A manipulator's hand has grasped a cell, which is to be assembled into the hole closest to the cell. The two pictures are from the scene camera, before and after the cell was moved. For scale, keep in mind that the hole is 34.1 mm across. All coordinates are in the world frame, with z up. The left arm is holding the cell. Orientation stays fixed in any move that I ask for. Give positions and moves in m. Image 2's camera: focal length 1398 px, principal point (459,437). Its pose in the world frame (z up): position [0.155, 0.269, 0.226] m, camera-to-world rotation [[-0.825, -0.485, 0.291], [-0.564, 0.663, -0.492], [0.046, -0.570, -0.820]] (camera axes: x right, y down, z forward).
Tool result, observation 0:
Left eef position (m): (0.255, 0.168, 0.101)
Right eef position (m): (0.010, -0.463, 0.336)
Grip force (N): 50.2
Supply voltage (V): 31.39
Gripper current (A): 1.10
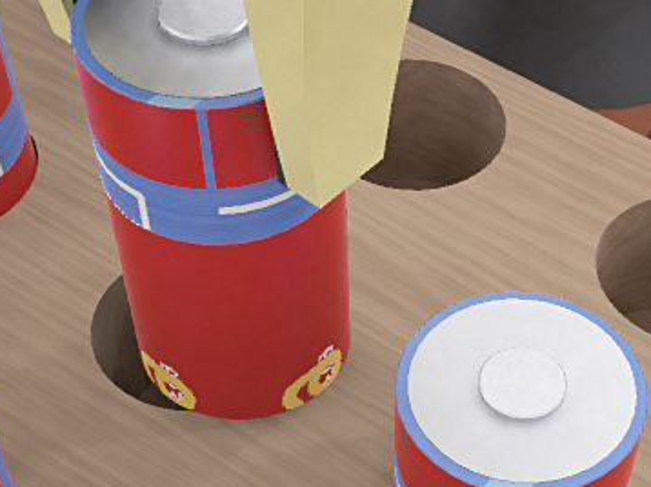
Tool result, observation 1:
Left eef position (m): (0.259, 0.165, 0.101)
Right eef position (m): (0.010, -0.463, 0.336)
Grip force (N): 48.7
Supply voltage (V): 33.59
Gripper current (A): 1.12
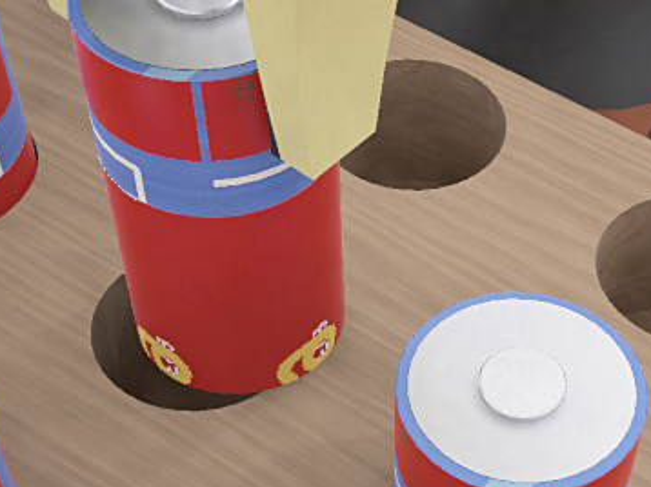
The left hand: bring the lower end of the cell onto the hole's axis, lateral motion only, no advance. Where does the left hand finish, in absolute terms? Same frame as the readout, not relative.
(0.263, 0.170, 0.101)
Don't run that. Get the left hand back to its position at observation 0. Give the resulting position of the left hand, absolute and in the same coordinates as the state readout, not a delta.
(0.255, 0.168, 0.101)
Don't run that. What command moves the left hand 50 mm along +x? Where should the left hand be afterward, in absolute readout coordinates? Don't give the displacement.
(0.309, 0.165, 0.101)
